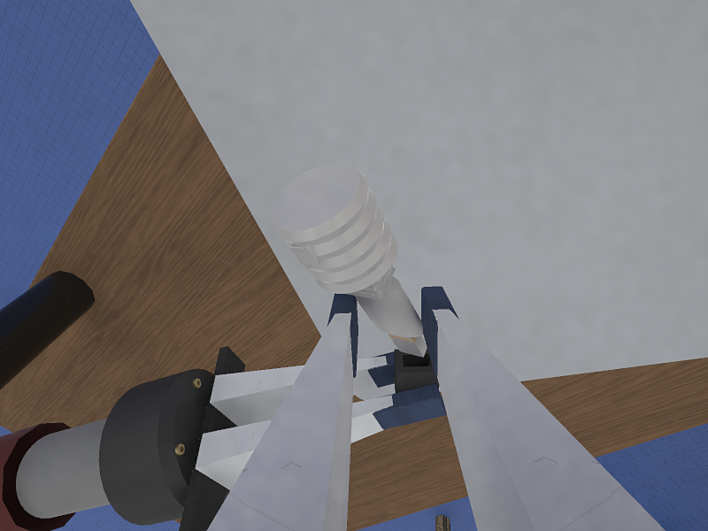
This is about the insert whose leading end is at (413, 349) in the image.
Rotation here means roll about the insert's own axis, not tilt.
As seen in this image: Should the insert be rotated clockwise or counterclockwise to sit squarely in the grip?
counterclockwise
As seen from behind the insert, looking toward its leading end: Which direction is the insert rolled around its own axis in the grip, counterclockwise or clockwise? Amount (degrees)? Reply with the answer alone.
27° clockwise
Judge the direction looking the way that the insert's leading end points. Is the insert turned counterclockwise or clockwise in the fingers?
clockwise
